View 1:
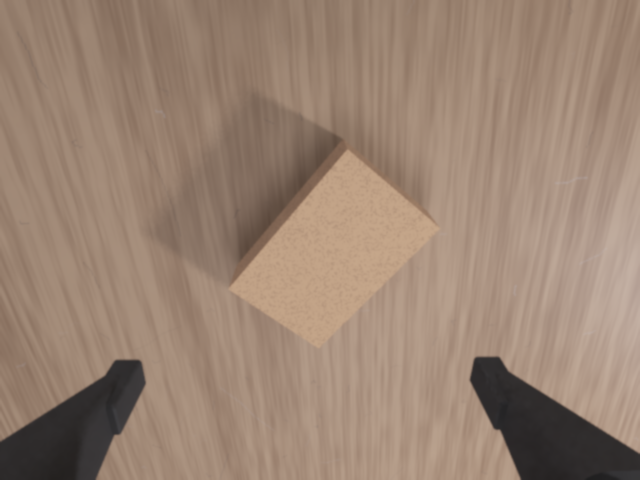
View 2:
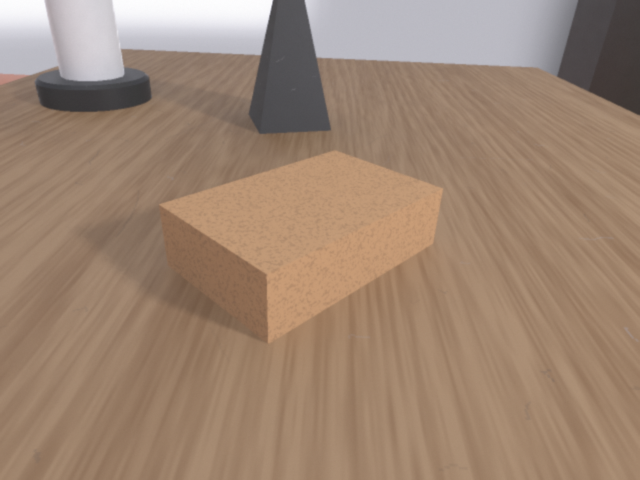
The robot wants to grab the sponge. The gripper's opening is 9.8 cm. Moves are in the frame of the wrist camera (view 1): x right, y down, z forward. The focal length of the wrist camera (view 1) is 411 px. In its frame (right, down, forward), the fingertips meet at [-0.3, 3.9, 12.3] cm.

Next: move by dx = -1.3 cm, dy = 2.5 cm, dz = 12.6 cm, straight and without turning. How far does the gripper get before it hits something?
All the way

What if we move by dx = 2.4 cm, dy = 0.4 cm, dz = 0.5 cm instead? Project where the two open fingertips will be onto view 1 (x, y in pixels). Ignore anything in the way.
[229, 378] and [541, 375]
